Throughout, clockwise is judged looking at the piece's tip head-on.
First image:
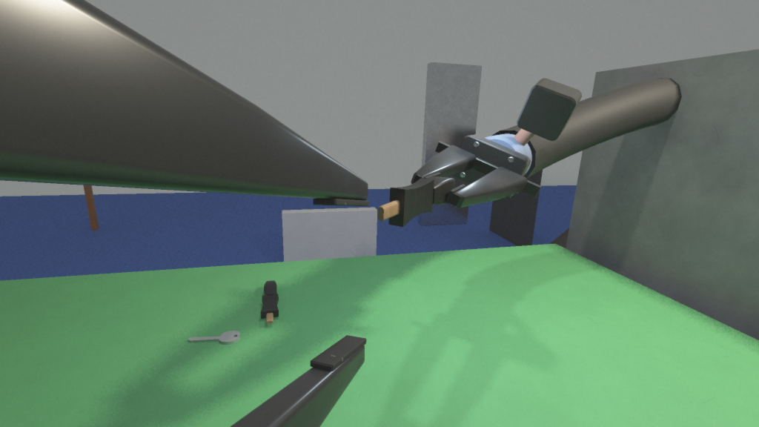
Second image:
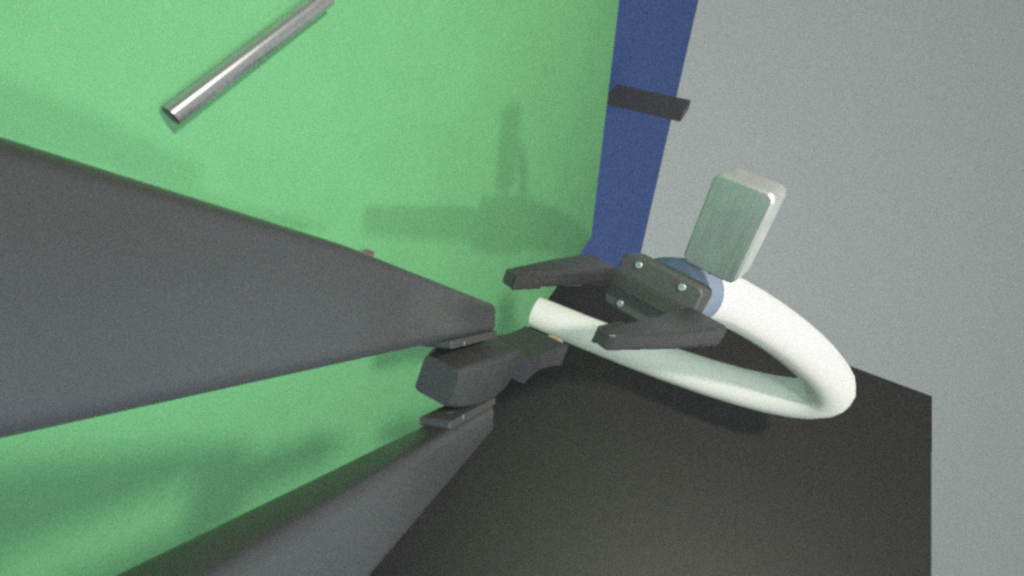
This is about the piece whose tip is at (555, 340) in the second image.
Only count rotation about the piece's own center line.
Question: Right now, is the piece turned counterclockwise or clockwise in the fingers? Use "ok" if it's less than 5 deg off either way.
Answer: counterclockwise

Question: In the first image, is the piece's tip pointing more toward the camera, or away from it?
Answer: toward
